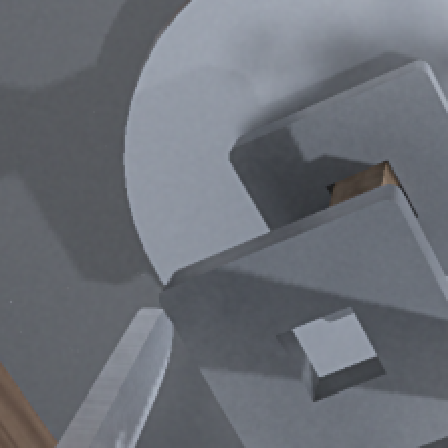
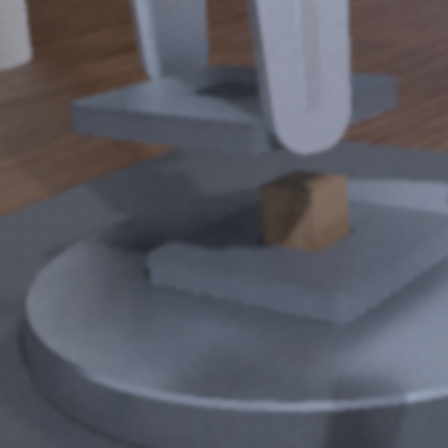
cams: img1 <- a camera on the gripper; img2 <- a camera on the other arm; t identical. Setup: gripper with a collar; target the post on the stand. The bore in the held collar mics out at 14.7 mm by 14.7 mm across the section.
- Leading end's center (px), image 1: (336, 332)
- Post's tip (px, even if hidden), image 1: (366, 233)
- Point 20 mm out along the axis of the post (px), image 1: (354, 302)
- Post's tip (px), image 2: (302, 180)
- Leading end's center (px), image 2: (236, 119)
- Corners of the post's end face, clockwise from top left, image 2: (259, 186), (294, 169), (345, 175), (311, 193)
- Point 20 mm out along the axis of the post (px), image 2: (295, 82)
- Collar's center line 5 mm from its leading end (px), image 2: (234, 94)
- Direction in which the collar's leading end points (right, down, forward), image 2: [0.06, 0.98, 0.18]
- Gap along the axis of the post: 14 mm
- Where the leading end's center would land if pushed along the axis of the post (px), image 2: (242, 187)
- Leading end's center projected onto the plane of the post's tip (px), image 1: (346, 282)
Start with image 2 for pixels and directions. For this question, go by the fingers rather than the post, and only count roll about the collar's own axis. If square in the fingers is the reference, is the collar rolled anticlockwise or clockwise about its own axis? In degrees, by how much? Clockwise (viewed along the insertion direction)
28.9 degrees anticlockwise
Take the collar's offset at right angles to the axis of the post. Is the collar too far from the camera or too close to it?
Too close to the camera, by 1 mm.
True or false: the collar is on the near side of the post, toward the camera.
True
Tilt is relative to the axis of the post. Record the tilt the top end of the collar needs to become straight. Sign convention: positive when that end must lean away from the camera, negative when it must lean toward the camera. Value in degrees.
-1.8°
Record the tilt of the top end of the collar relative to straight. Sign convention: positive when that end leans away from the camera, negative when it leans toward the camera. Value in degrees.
1.8°
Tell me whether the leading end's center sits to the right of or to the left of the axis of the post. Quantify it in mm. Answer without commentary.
12 mm left
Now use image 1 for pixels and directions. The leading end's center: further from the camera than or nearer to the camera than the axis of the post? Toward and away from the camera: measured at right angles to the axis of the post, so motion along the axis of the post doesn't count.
Further
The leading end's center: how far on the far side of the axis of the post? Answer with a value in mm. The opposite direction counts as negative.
12
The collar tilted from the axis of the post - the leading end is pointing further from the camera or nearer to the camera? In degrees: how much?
2.1 degrees further
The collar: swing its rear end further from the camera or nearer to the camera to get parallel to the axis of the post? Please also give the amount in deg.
2.1 degrees further
